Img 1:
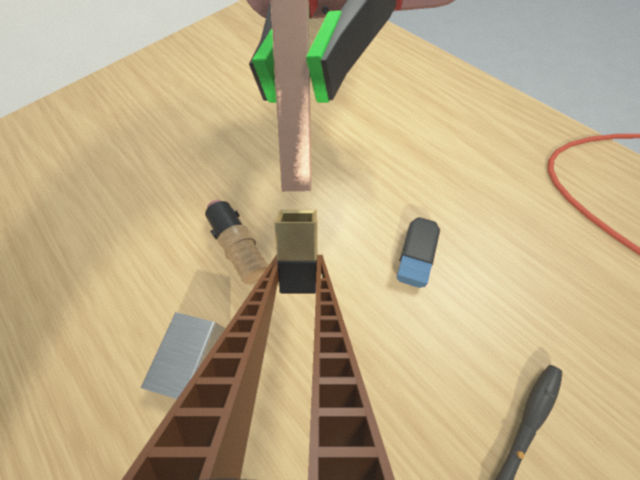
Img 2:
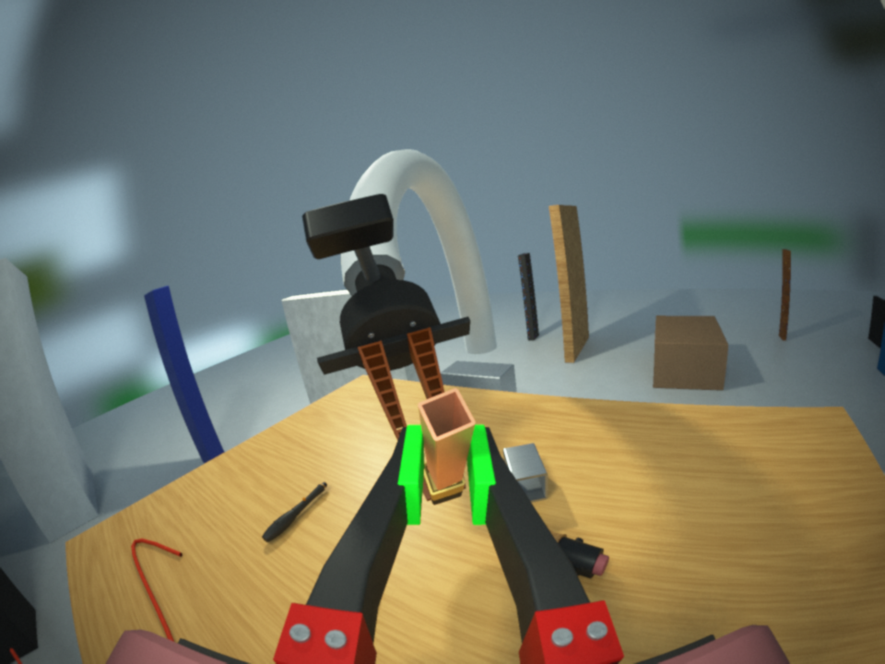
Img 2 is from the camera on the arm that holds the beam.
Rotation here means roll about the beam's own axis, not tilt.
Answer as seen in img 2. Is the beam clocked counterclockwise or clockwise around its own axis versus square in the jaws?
counterclockwise

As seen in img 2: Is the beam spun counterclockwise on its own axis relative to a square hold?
yes

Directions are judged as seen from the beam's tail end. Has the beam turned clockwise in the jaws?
no

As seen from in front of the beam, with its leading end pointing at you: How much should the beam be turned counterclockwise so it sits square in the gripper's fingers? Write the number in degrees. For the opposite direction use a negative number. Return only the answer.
24
